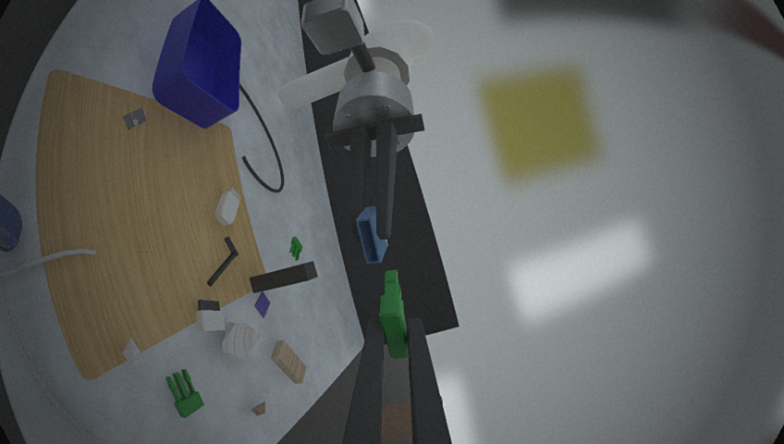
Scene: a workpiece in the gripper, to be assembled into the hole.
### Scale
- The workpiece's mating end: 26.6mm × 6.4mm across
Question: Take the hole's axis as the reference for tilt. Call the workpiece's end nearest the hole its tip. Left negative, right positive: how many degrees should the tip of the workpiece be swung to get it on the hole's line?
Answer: 9°

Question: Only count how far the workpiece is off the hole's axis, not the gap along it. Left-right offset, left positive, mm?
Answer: -24.2 mm

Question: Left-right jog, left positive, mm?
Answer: 24.2 mm

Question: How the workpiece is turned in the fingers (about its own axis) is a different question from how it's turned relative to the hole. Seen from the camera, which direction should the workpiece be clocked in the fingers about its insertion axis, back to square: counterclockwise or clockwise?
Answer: clockwise

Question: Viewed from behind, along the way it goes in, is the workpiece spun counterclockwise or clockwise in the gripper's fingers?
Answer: counterclockwise

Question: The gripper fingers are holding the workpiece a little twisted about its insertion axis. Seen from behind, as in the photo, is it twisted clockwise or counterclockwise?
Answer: Counterclockwise

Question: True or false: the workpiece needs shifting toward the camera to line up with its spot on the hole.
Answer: True

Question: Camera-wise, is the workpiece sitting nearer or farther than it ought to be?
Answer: farther

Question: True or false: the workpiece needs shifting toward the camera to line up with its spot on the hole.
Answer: True
